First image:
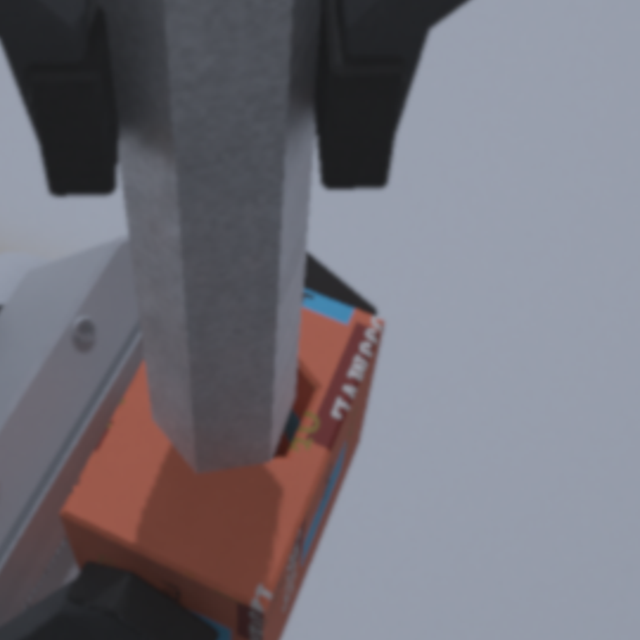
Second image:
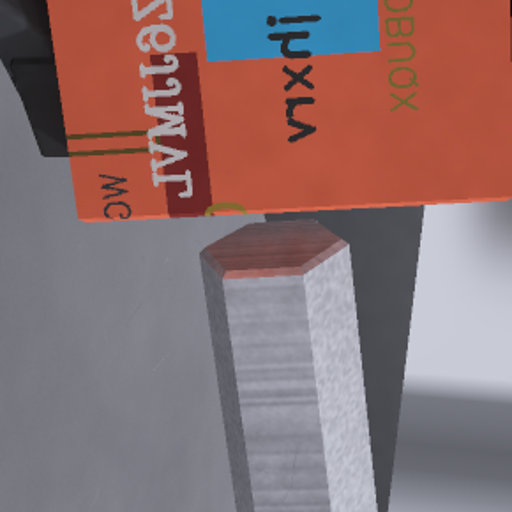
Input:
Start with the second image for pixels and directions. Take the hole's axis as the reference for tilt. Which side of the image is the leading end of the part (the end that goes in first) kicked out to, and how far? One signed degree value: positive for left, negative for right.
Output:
2°

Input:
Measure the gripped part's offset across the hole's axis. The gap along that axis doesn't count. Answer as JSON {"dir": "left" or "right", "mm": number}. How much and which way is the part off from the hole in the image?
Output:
{"dir": "left", "mm": 7.1}

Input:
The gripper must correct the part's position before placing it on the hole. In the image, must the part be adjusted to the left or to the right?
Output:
To the right

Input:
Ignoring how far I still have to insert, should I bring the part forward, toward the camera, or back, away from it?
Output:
I should bring it forward.

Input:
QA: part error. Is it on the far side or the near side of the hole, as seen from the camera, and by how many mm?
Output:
Far side, 1.5 mm

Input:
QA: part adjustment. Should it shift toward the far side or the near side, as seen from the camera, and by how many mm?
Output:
Near side, 1.5 mm
